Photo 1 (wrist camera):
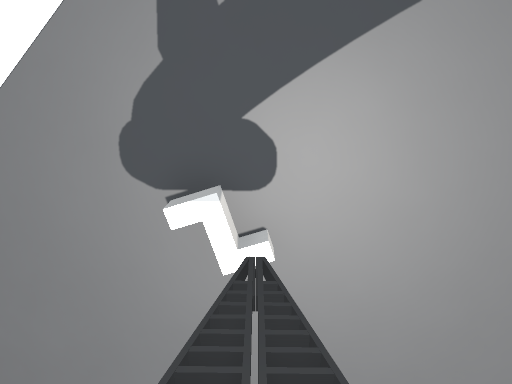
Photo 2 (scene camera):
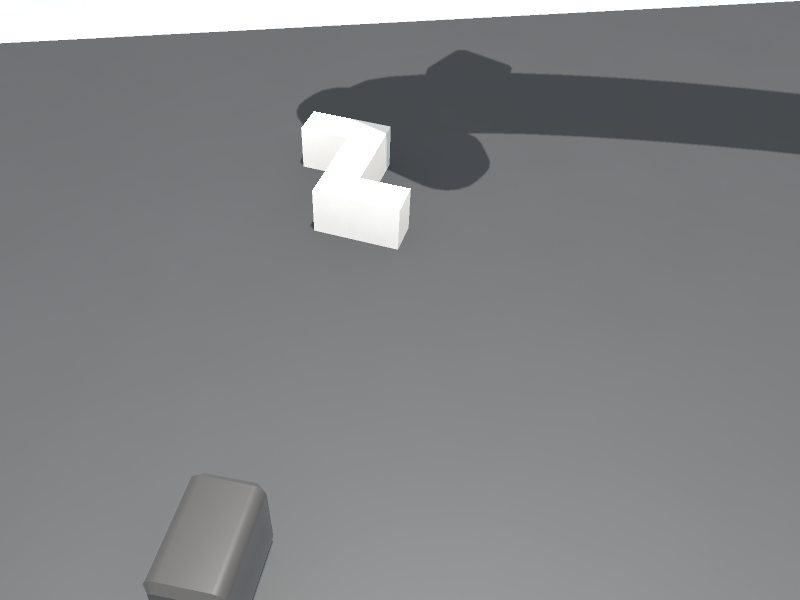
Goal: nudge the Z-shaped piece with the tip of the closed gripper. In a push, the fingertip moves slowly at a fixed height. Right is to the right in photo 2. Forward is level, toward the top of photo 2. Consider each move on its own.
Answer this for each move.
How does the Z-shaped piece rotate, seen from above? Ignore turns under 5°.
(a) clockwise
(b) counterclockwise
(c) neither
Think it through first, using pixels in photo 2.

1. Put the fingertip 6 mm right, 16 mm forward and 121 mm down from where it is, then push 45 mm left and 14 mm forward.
Center of mass: [353, 176]
Path: [436, 162] to [361, 146]
Looking along the push, its line passes 35 mm right of the center of mass.
Pushing on the right turns it counterclockwise.
Answer: b

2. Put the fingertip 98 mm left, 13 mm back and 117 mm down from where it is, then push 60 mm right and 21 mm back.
Center of mass: [353, 176]
Path: [252, 181] to [359, 208]
Looking along the push, its line passes 26 mm right of the center of mass.
Pushing on the right turns it counterclockwise.
Answer: b

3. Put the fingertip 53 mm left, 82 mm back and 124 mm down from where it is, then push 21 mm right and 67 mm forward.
Center of mass: [353, 176]
Path: [324, 276] to [370, 196]
Looking along the push, its line passes 12 mm right of the center of mass.
Pushing on the right turns it counterclockwise.
Answer: b
